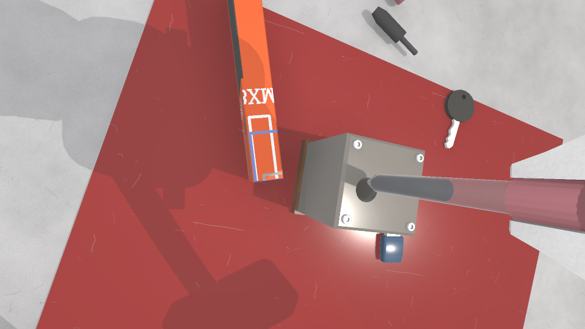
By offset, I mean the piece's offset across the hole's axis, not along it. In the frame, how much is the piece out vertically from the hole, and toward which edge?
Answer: 4 mm, toward the top edge

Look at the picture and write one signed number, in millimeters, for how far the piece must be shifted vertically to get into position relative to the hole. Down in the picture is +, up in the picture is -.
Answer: +4 mm

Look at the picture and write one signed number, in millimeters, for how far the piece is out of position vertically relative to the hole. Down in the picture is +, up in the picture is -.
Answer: -4 mm
